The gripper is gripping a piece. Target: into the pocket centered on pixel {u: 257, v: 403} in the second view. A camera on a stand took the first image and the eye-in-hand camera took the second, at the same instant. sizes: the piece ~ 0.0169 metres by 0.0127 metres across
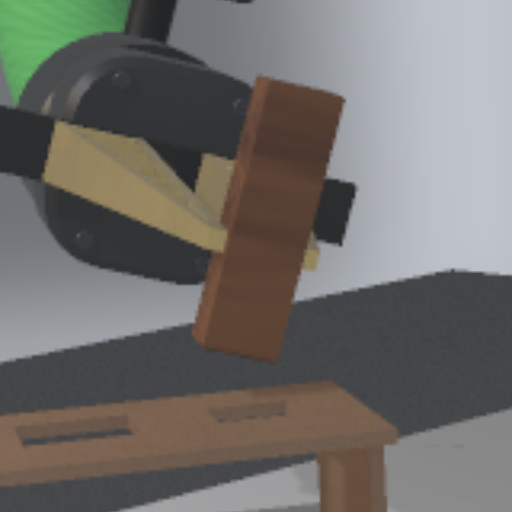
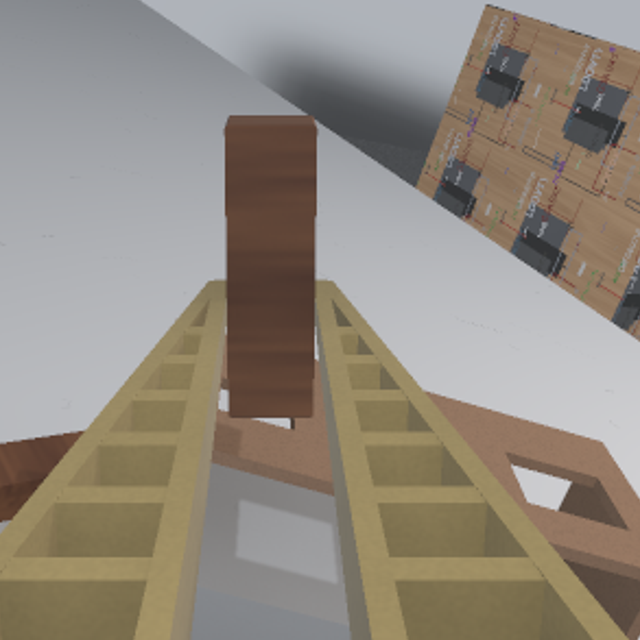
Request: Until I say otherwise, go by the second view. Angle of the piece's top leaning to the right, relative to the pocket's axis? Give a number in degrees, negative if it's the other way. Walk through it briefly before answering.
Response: Lower end at [270, 402]
50 mm back along its center line: [270, 167]
If it were straight, that would be at [350, 182]
The difference has a component of 79.6 px to the left
At about 5.23 px/mm, that's 79.6 / 5.23 = 15.2 mm
Its top leans asin(15.2 / 50) = 18° that way, so its lower end points to the right
So: -18
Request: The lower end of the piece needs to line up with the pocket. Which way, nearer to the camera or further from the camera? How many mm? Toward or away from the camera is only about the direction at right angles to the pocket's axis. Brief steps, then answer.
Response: The second view: lower end at [270, 402], pocket at [257, 403]
The first view: lower end at [233, 350], pocket at [253, 411]
Let g be the gap along the axis, d the offset away from the second view's camera, and s the offset to the right in the second view
s ≈ 2.8 mm
In the second view it looks 1.0 mm out along the axis: 0.86 g + 0.51 d = 1.0
In the first view it looks 13.6 mm out along the axis: 0.97 g - 0.22 d - 0.01 s = 13.6
Solving: g = 10.5 mm, d = -15.7 mm
So: Further, 15.7 mm
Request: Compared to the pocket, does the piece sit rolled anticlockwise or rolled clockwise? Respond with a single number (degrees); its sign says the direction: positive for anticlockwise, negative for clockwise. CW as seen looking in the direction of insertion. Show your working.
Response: Across its lower end, its midline runs from [232, 402] to [309, 402]
Matched to the pocket, that would run from [232, 402] to [309, 402]
So it's rolled about 0°
So: 0
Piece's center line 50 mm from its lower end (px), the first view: [290, 127]
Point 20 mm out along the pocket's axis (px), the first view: [247, 318]
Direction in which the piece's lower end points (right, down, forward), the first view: [-0.23, 0.96, 0.18]
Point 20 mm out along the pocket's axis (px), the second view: [283, 327]
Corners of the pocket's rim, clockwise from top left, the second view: [221, 377], [293, 397], [294, 430], [217, 408]
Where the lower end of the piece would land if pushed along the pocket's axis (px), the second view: [255, 444]
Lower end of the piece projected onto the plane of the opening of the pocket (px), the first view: [236, 396]
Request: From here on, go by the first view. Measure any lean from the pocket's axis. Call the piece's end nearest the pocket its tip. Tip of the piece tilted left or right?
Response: Left
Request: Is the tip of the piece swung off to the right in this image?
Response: No.
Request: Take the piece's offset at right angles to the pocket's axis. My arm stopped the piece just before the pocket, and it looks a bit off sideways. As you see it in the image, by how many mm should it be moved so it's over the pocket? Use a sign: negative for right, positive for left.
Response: -3.4 mm
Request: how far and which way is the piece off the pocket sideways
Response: 3.4 mm left
